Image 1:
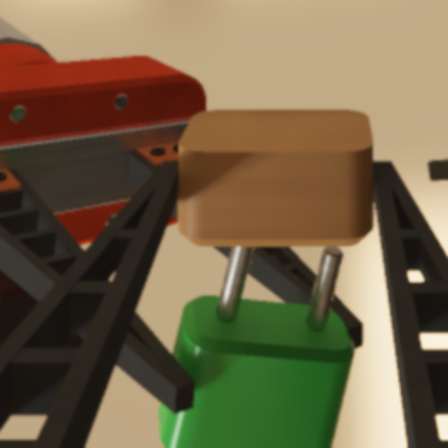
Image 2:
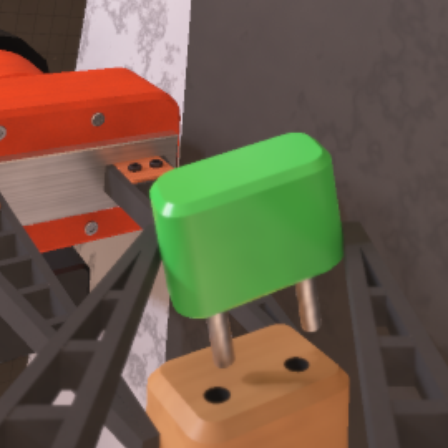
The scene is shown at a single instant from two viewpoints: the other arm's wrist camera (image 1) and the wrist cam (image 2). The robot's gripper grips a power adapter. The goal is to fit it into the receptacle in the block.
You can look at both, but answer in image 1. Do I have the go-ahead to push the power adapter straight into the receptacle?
Not yet. Tilt the power adapter's rear end 14° right and 3° toward the camera, pivoting on its leading end. Twist it 14° counterclockwise, as seen from its rear end. Move the power adapter 0.28 cm left and 0.07 cm away from the camera. Then push it straight in.
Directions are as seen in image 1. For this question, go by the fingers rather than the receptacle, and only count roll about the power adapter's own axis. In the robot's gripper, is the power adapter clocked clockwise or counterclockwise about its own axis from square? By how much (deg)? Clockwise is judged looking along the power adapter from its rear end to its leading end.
counterclockwise, 21°
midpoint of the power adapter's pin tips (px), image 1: (290, 244)
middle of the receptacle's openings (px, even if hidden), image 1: (276, 212)
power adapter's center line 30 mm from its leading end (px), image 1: (254, 390)
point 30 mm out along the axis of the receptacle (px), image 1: (276, 365)
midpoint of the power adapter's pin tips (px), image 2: (269, 343)
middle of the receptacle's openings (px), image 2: (258, 379)
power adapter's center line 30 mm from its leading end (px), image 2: (247, 209)
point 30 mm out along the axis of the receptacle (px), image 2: (263, 230)
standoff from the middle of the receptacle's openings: 0.60 cm
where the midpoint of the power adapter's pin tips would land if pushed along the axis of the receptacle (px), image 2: (268, 373)
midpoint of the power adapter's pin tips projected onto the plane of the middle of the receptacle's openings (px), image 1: (290, 214)
